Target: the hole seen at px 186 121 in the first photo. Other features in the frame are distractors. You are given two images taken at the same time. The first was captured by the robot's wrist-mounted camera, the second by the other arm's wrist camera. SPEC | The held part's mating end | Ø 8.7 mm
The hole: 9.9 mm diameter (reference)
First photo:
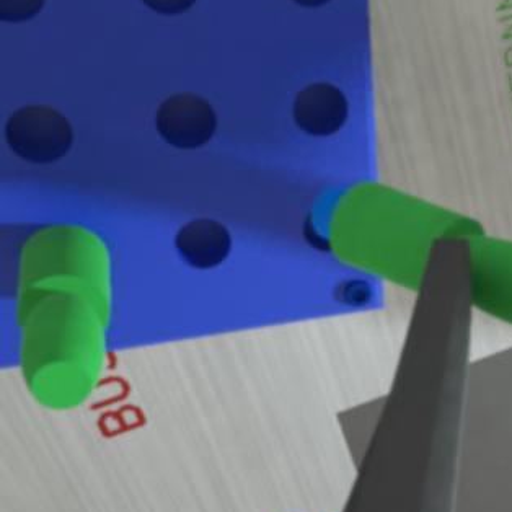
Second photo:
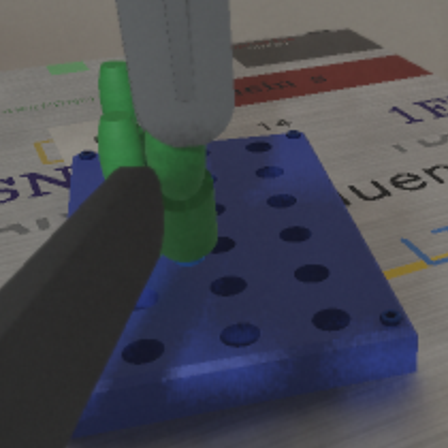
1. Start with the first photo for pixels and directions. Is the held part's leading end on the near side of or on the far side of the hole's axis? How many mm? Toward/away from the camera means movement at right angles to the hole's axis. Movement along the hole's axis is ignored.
Far side, 15.0 mm
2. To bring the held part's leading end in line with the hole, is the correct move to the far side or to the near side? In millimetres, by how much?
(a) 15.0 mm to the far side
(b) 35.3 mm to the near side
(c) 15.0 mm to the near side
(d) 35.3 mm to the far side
c
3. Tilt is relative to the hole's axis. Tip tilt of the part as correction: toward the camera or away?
As correction, the tip should be tilted 11° away from the camera.
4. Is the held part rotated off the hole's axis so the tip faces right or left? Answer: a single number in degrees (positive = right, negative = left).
-29
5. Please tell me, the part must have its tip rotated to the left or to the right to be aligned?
To the right.
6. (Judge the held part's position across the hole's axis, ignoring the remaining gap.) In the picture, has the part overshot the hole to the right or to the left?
It has overshot to the right.
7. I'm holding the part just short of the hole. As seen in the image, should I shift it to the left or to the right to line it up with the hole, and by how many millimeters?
To the left, 15.4 mm
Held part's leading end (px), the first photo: (330,210)
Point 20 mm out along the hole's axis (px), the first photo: (197,159)
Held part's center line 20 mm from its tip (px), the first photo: (421,246)
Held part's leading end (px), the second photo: (188,251)
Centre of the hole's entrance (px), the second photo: (228,285)
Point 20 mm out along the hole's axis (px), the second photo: (222,220)
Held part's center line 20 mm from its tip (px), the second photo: (182,204)
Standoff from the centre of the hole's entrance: 23.3 mm
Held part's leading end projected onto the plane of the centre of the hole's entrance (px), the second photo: (198,332)
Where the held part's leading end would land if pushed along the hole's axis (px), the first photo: (304,164)
